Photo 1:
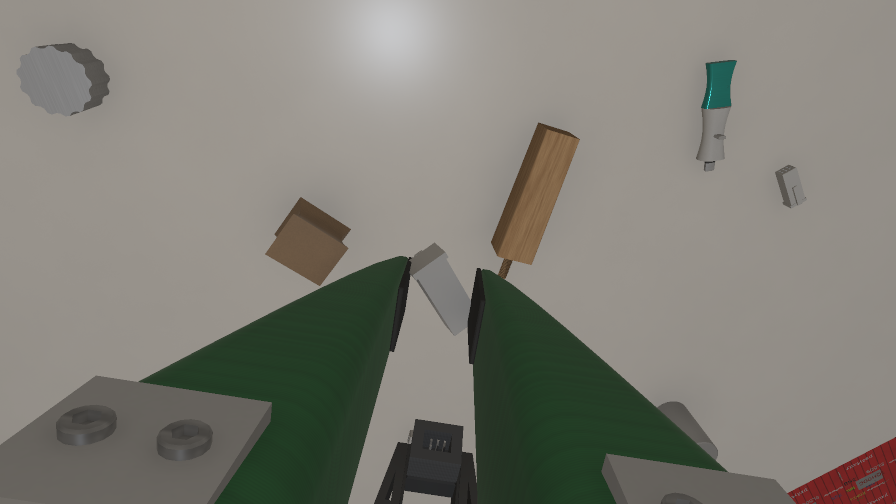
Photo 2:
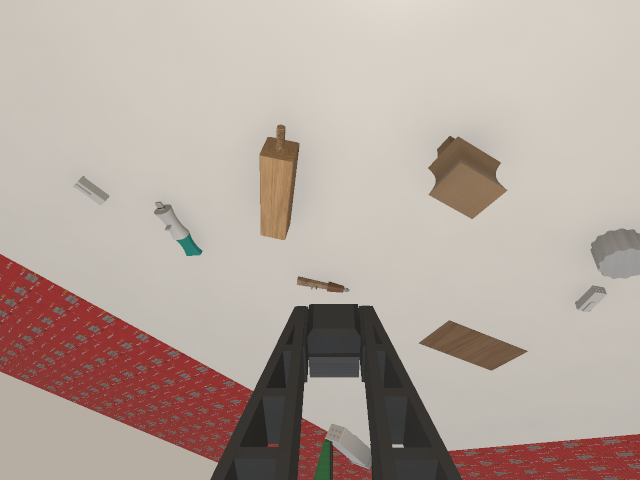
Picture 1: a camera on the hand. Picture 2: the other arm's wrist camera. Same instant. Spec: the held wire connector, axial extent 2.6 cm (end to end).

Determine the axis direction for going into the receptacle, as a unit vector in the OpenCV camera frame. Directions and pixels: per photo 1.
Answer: [-0.14, 0.80, 0.58]
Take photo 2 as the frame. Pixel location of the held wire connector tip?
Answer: (334, 432)
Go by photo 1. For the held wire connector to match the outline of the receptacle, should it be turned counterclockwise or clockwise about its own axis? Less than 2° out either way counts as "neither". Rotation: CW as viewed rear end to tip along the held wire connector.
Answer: clockwise
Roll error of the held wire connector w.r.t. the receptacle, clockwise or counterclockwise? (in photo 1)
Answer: counterclockwise
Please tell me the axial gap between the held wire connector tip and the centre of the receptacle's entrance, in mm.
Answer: 57.0 mm
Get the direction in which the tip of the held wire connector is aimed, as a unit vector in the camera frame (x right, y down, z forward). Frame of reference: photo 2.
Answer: [-0.57, -0.69, -0.43]
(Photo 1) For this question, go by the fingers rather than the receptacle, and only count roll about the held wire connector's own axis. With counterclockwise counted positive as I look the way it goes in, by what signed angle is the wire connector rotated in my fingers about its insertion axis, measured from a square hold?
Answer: 32°
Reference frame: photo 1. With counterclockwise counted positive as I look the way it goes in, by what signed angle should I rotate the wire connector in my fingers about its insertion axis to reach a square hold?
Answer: -32°
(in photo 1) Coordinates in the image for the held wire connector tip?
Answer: (462, 321)
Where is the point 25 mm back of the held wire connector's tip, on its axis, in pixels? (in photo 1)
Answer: (426, 262)
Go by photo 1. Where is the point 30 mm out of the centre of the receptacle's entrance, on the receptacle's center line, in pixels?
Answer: (449, 387)
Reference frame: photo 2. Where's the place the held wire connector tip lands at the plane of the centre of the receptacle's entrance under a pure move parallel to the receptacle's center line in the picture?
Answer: (334, 353)
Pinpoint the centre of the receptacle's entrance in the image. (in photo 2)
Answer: (334, 359)
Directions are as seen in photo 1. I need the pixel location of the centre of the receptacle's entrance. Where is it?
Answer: (437, 440)
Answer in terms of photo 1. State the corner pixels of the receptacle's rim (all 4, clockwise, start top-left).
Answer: (424, 429), (452, 433), (450, 452), (422, 448)
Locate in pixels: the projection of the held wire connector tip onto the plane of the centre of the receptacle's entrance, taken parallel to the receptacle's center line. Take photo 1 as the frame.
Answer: (438, 433)
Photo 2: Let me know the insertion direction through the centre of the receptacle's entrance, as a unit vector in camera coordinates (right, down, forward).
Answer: [-0.03, -0.83, -0.56]
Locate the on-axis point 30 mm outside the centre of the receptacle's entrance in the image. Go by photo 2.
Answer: (334, 405)
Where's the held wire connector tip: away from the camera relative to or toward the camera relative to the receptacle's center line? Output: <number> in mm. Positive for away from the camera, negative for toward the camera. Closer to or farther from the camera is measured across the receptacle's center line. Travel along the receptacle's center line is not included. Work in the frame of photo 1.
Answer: 3.4
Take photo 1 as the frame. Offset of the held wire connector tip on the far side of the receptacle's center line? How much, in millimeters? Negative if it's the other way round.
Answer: 3.4
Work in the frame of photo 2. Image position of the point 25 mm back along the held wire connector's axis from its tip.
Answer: (362, 456)
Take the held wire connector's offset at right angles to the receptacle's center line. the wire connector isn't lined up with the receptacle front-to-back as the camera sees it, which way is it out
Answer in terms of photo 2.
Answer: back, away from the camera
